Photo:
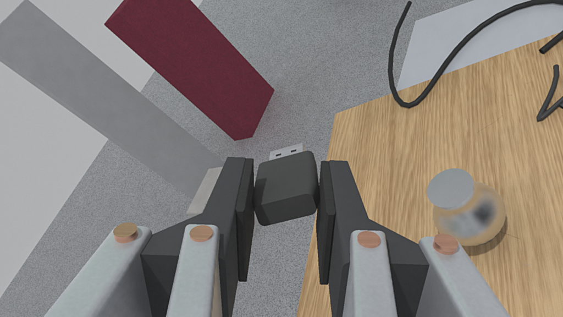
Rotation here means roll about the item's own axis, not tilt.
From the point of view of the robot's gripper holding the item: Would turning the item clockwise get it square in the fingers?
yes
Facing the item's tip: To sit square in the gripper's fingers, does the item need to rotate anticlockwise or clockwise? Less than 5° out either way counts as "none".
anticlockwise
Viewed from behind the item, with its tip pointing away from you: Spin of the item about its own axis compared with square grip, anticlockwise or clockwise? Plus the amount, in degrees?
anticlockwise, 18°
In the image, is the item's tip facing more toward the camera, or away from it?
away
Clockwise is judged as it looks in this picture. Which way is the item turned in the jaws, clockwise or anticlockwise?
anticlockwise
